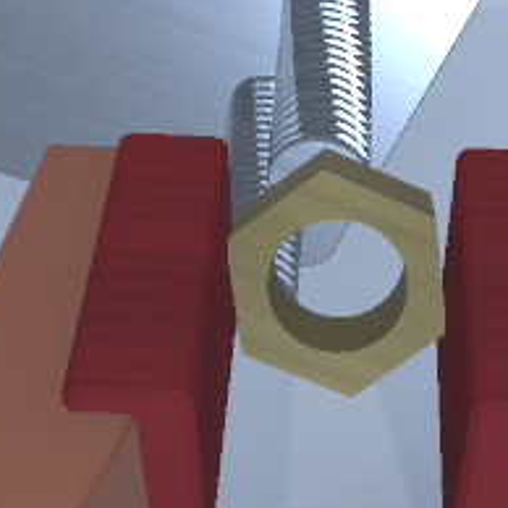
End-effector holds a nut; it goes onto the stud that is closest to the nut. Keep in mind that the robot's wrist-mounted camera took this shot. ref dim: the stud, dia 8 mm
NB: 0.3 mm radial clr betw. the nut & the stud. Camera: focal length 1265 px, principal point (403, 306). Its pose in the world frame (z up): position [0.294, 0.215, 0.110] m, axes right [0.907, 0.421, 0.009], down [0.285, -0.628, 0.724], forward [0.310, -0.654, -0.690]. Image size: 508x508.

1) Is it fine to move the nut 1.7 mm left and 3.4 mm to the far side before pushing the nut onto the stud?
Not yet. Tilt the nut's rear end 27.7 deg to the far side, pivoting on its leading end. Then make that move, and guide it straight on.
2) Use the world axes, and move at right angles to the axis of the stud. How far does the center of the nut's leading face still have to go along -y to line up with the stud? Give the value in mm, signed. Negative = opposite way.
3.8
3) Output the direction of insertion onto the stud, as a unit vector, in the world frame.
[0.00, 0.00, -1.00]
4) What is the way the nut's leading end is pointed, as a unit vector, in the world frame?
[0.17, -0.43, -0.89]
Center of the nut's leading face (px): (339, 255)
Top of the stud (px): (318, 179)
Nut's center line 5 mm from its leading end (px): (338, 278)
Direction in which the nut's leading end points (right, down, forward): [-0.03, -0.32, 0.95]
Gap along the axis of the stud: 11.6 mm
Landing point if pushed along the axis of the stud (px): (343, 144)
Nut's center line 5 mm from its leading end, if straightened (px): (337, 310)
